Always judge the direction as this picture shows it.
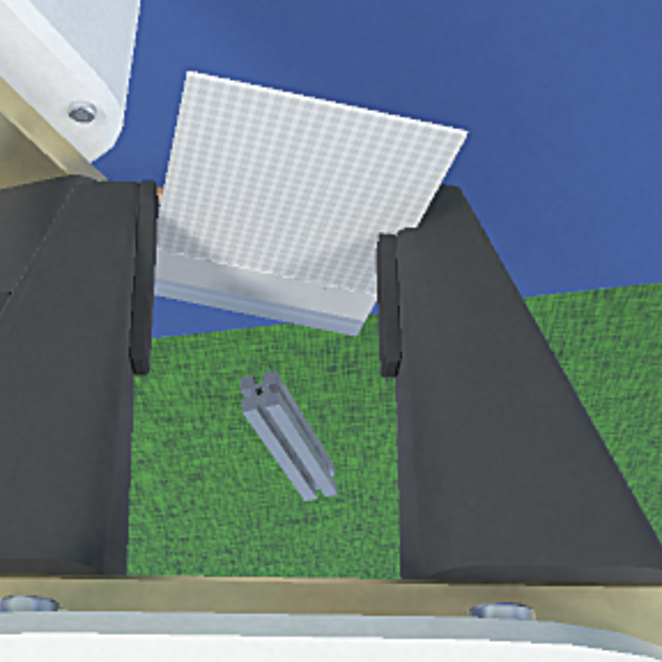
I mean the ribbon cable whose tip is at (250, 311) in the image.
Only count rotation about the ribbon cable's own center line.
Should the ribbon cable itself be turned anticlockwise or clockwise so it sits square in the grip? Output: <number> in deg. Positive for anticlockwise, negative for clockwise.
8
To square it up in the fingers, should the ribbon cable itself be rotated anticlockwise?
yes
